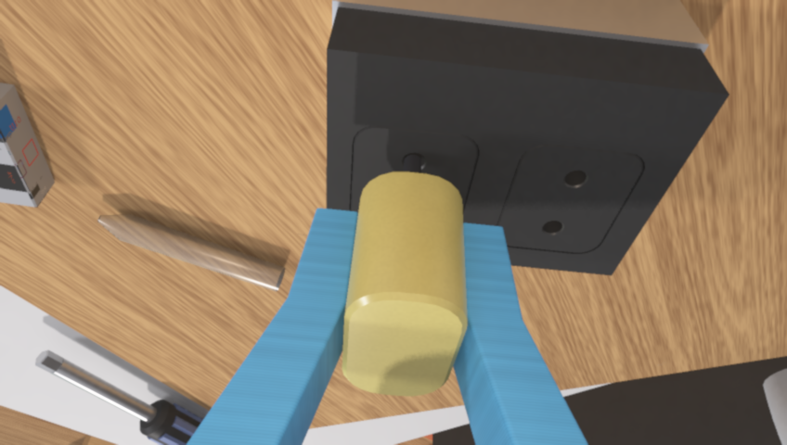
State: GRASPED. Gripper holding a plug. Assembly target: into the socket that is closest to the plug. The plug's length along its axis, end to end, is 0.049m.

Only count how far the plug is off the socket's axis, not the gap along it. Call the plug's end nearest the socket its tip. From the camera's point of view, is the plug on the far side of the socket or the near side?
The near side
